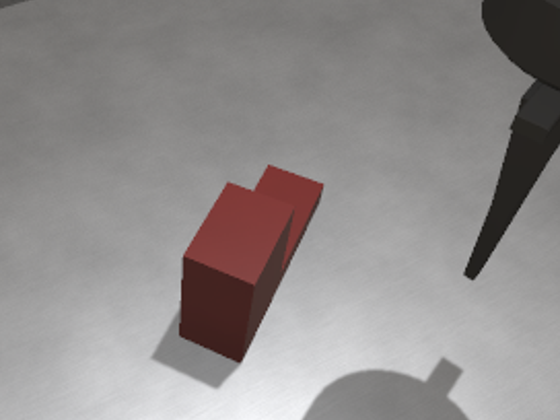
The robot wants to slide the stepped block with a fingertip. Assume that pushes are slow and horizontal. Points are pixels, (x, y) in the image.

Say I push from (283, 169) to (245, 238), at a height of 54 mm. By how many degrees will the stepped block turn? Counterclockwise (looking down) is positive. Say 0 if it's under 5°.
0
